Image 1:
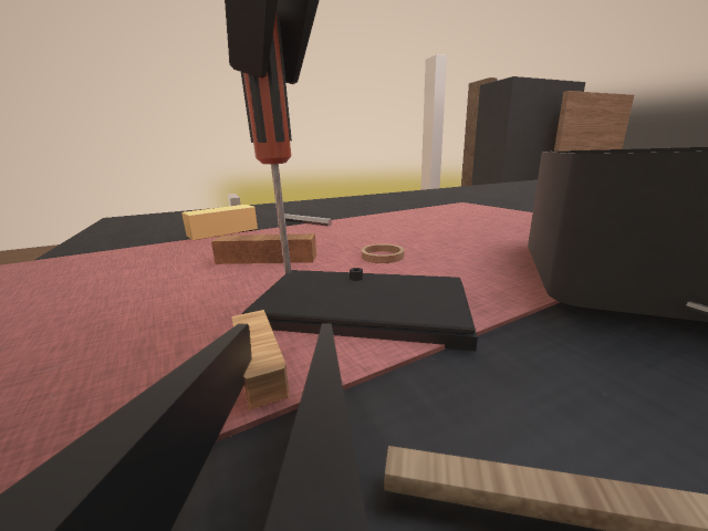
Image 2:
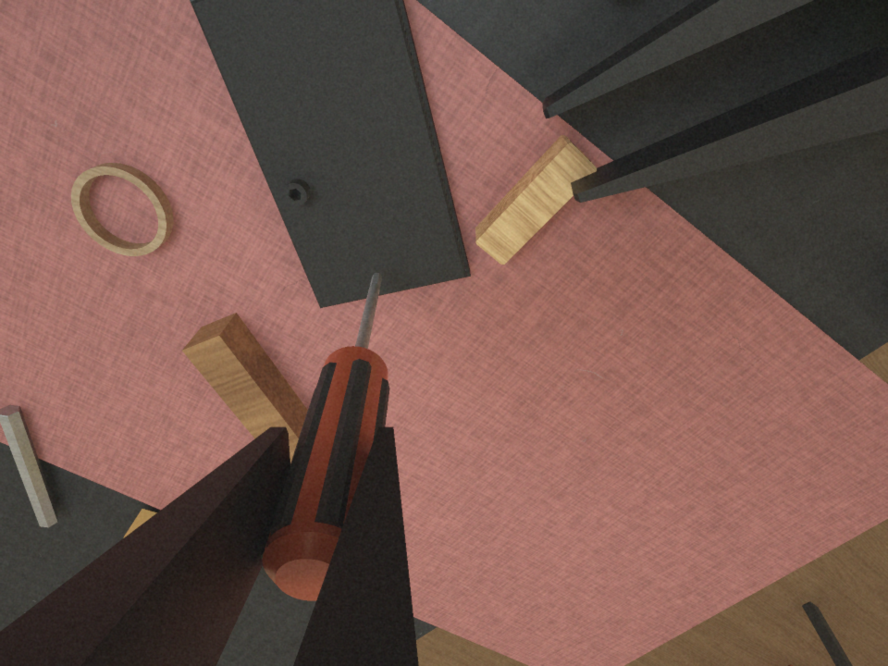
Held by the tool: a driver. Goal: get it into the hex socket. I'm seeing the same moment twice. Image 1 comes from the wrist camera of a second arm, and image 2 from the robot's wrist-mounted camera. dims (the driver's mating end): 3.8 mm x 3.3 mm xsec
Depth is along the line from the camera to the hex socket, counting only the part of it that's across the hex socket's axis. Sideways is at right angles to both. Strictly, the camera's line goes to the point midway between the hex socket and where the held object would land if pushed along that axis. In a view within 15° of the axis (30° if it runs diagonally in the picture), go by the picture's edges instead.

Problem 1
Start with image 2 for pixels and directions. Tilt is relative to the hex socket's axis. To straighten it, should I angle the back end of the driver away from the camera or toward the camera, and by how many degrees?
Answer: Away from the camera, 2 degrees

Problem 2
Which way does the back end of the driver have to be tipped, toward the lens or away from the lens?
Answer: Away from the lens

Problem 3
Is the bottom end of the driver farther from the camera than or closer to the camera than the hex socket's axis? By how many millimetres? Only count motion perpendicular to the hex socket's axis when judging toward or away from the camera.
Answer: 10 mm farther

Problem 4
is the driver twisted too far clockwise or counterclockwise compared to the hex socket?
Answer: clockwise
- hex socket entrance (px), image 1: (356, 269)
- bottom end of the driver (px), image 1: (288, 272)
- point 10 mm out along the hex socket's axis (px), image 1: (355, 254)
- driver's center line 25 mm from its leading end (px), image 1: (282, 230)
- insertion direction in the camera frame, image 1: [0.03, 0.94, 0.33]
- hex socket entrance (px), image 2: (294, 194)
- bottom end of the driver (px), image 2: (377, 276)
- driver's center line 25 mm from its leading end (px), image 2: (370, 308)
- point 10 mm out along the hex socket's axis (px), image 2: (286, 203)
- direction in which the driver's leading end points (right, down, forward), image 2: [-0.02, -0.51, 0.86]
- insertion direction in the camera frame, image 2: [0.03, -0.52, 0.85]
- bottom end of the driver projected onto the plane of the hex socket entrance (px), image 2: (378, 272)
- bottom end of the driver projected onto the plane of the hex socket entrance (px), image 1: (288, 279)
